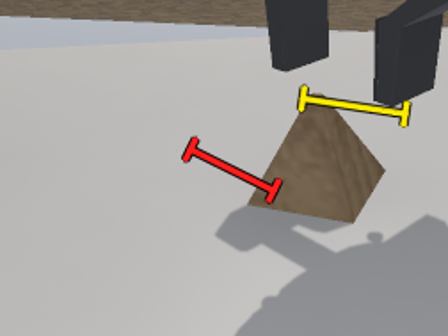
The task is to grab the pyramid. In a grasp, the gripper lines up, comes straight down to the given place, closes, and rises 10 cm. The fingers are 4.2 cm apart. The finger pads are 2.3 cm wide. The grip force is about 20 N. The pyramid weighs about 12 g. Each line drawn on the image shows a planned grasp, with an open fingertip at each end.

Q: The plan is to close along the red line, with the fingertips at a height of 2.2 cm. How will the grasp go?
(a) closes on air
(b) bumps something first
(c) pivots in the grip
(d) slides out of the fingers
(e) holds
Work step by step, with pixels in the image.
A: Open fingertips: (190, 149) and (273, 190)
Way in: clear.
Between the pads: nothing. They close 1.5 cm to the side of it.
Answer: a
